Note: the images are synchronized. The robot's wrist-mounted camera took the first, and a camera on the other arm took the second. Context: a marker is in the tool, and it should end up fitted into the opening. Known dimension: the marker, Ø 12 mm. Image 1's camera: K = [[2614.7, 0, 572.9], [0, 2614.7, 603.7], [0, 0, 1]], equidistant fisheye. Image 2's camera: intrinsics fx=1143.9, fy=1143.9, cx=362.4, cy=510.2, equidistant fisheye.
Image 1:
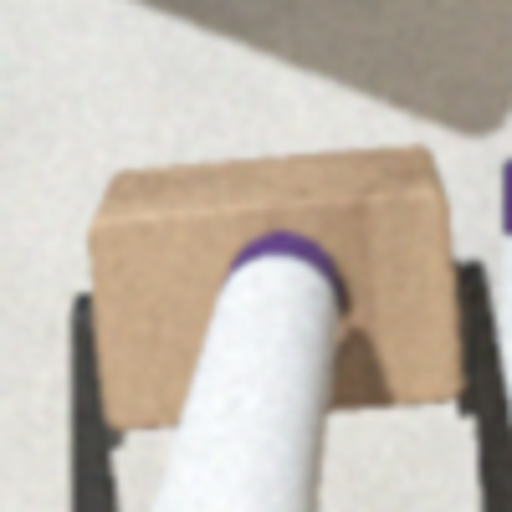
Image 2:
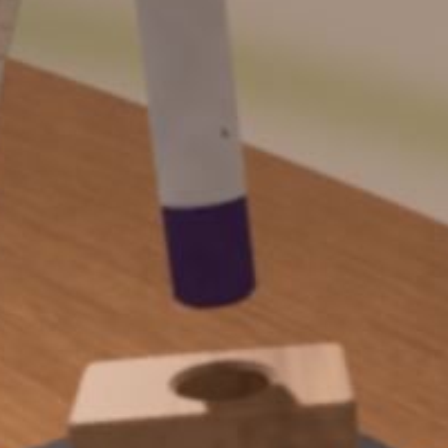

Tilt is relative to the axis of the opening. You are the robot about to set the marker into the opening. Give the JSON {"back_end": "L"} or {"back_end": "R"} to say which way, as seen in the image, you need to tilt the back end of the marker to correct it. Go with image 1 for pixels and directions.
{"back_end": "R"}
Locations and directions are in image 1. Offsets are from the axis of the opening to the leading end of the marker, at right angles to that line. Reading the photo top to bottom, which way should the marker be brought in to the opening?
Toward the bottom
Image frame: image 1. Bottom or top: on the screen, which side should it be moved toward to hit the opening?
bottom
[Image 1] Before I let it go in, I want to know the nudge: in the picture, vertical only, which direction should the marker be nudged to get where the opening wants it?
Down
